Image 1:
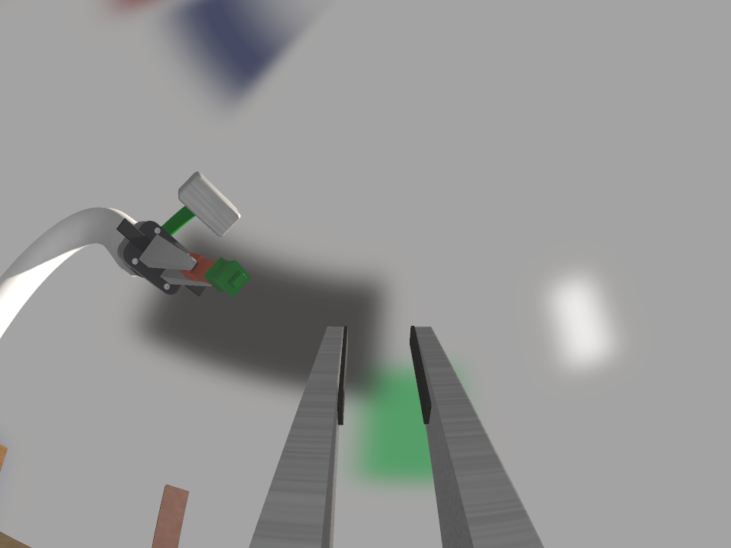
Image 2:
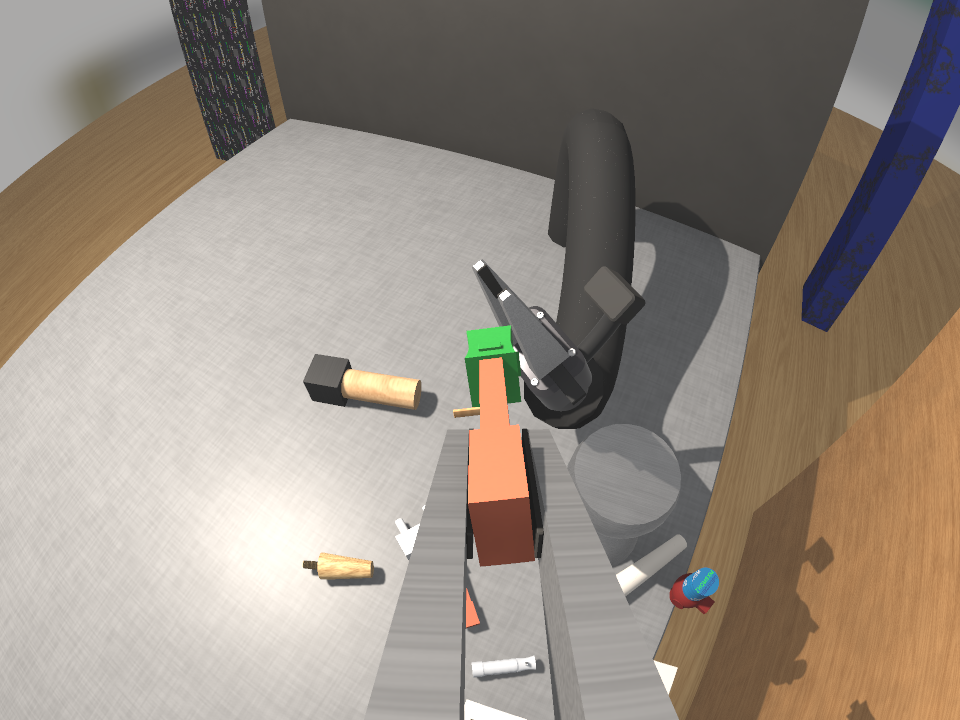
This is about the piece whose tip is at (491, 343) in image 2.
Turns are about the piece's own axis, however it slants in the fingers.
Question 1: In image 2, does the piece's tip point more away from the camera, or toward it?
away
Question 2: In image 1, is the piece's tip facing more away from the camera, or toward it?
toward
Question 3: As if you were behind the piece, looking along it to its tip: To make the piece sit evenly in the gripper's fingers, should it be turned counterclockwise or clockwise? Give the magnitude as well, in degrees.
8° clockwise
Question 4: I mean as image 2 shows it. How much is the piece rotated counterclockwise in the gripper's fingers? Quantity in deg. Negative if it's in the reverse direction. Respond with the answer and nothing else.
8
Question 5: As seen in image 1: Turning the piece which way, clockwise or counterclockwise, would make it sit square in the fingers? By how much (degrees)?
8° counterclockwise
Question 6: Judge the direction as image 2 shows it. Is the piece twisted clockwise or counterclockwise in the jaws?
counterclockwise
